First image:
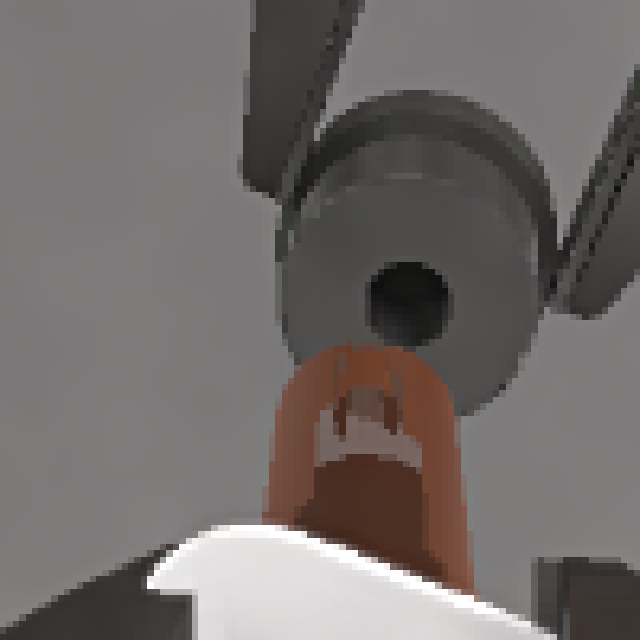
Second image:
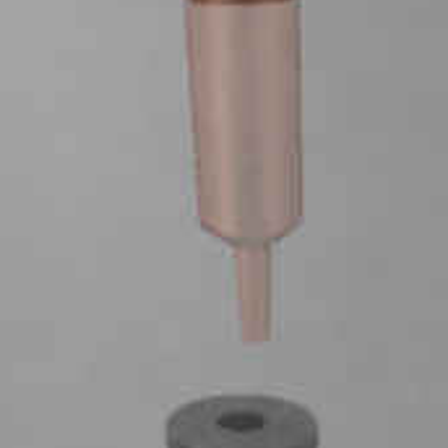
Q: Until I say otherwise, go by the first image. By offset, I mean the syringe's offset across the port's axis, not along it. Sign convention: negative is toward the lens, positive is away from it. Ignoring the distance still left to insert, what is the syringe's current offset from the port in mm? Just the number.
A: 2.5
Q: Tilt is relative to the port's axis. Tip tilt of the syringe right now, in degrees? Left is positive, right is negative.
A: +3°
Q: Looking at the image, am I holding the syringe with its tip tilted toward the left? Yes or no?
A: Yes
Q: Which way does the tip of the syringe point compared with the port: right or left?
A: Left
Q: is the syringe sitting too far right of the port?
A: no
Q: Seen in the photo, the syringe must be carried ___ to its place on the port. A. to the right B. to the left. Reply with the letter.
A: A
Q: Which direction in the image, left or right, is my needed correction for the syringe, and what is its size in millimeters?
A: Right, 2.3 mm
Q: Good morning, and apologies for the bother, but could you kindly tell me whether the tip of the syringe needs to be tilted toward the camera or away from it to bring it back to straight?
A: Toward
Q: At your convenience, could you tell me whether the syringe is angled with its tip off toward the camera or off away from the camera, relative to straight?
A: Away
